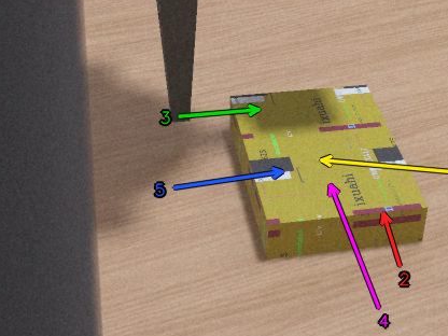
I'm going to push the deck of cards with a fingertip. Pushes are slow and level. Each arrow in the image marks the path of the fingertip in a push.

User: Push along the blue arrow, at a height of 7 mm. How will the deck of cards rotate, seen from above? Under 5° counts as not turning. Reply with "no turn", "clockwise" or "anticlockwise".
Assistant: no turn
